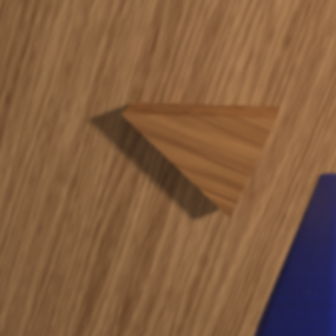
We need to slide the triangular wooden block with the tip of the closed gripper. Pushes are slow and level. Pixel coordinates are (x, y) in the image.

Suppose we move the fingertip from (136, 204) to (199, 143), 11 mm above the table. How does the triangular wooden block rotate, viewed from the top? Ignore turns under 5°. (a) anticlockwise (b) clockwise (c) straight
b
